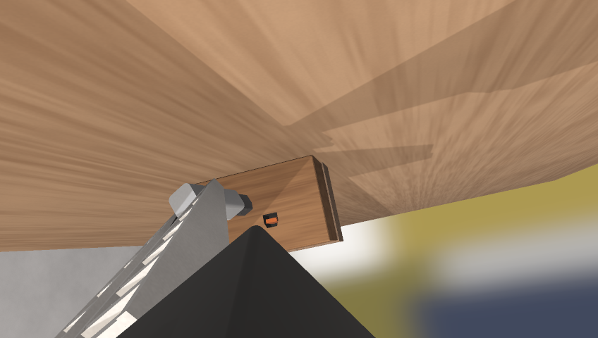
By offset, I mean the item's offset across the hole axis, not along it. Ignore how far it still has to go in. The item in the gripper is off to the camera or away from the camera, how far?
Away from the camera, 2 mm.
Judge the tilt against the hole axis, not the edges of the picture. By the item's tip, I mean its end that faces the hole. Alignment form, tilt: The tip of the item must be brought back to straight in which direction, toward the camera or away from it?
The tip must be brought back 9° away from the camera.
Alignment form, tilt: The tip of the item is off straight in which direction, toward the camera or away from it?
The tip is off straight by 9° toward the camera.
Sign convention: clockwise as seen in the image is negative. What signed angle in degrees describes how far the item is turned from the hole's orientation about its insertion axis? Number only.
24
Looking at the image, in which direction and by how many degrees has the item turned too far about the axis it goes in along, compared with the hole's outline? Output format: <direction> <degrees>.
counterclockwise 24
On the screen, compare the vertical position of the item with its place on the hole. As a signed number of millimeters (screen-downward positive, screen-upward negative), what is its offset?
-5 mm
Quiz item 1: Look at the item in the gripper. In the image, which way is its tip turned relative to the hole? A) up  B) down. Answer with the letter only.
A
